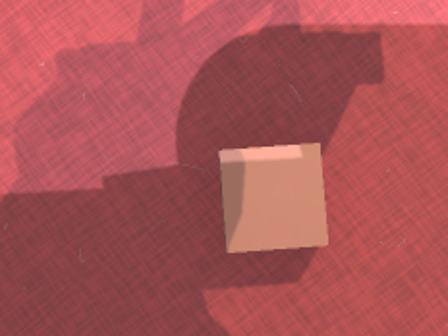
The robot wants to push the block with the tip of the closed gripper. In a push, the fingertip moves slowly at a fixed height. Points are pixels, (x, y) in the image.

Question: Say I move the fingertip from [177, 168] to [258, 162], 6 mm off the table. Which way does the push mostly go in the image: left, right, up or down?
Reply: right

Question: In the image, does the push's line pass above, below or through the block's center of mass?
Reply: Above it

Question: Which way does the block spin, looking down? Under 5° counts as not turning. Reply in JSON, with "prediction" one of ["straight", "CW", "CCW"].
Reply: {"prediction": "CW"}
